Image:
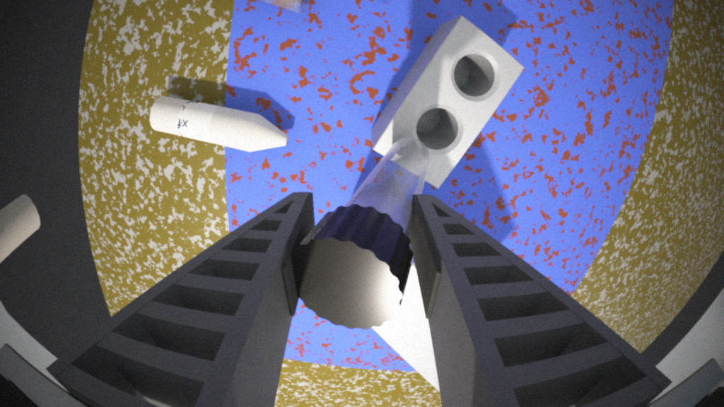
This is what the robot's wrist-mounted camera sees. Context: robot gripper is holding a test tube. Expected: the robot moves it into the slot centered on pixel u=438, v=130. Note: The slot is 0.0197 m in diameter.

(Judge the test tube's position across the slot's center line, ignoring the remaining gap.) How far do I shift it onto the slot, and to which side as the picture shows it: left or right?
13.6 mm to the right
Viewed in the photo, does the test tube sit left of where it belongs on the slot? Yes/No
Yes
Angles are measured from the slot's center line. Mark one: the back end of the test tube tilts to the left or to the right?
left
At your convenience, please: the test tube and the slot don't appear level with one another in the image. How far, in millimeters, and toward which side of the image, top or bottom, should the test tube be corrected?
Toward the top, 10.6 mm
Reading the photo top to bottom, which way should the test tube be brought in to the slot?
Toward the top
